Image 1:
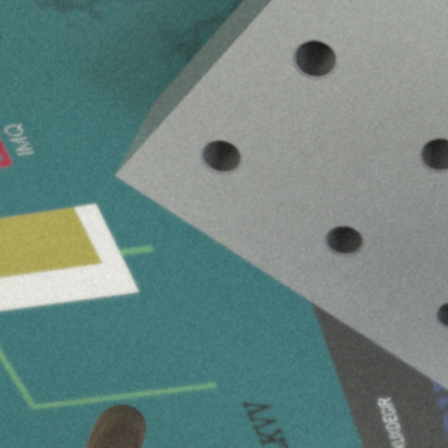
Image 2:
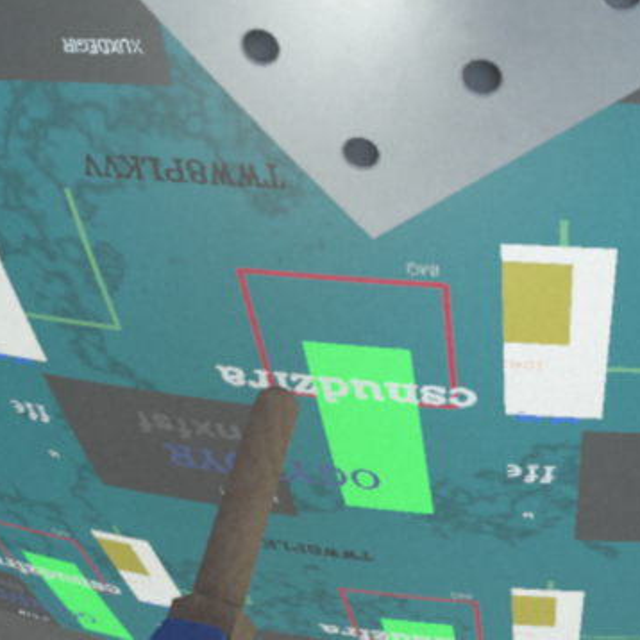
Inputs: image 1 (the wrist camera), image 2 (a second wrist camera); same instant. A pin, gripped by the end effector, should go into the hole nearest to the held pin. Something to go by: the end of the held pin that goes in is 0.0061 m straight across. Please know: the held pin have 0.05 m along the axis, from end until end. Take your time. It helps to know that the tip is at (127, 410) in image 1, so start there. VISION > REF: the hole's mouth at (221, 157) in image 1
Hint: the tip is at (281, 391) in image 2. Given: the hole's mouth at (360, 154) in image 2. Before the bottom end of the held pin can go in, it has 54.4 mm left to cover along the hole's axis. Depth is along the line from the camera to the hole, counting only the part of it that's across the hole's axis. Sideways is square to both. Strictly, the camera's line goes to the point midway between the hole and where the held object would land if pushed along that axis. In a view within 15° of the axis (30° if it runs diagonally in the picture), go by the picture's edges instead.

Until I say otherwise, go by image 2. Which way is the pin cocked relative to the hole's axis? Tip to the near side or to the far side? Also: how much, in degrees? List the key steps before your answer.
If it were straight, the pin would be seen about 54° from end-on
It's seen about 54° from end-on
Its rear end leans 54 - 54 = 0°
So: 0°
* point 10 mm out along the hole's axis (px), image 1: (208, 192)
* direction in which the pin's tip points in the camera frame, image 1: [0.02, -0.54, 0.84]
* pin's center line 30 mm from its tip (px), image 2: (221, 585)
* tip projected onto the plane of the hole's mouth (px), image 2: (363, 155)
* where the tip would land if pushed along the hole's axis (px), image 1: (220, 160)
